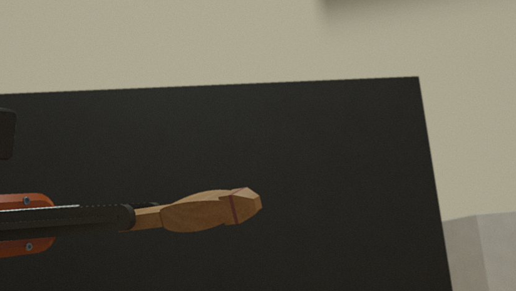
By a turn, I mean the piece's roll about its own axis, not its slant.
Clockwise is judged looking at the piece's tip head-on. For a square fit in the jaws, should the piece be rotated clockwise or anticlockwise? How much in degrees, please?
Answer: 13 deg clockwise
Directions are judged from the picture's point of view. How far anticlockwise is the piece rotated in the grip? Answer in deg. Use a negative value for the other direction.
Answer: 13
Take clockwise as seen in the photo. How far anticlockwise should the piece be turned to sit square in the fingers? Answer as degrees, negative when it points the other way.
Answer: -13
